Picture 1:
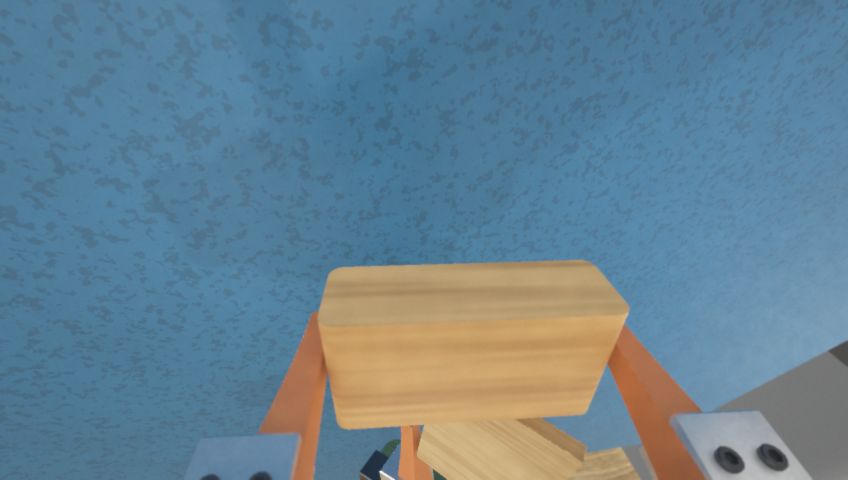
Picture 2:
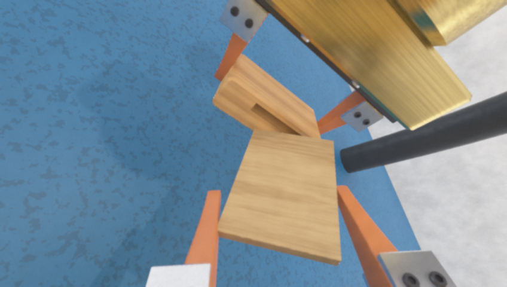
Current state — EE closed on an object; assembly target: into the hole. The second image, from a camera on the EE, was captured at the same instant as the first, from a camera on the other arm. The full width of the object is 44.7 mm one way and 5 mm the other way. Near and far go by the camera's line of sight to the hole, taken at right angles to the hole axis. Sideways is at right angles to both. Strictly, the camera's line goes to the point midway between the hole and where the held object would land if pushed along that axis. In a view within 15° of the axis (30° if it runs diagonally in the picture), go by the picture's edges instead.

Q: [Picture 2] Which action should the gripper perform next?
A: Swing the object's back end 9° to the right, pivoting on its leading end. Roll it 36° clockwise, as seen from its back end. Shift the object 4 mm to the left and 5 mm nearer to the camera. Then guide it straight in.
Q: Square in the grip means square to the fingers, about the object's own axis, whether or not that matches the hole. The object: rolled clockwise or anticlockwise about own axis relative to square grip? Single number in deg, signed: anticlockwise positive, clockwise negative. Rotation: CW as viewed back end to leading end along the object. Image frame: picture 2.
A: 1
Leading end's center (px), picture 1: (508, 405)
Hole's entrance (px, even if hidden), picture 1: (489, 400)
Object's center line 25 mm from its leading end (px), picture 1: (488, 443)
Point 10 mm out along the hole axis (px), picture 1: (485, 421)
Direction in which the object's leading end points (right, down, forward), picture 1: [0.12, -0.79, -0.60]
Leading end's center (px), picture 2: (292, 137)
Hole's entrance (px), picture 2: (284, 128)
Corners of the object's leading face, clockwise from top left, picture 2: (254, 128), (333, 140), (331, 147), (254, 135)
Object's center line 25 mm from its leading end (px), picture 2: (287, 169)
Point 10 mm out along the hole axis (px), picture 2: (284, 139)
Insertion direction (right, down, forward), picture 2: [0.08, -0.64, 0.76]
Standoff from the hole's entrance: 4 mm
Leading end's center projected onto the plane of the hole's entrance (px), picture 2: (291, 134)
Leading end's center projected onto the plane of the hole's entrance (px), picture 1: (510, 398)
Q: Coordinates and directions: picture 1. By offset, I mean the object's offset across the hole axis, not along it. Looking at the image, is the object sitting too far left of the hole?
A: No
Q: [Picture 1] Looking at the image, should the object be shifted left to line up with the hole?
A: Yes
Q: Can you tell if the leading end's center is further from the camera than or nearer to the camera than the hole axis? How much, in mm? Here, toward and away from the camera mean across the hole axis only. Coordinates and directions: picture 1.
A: 3 mm further
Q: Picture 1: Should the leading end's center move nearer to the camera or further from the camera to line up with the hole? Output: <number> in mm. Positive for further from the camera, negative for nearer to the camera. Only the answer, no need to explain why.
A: -3
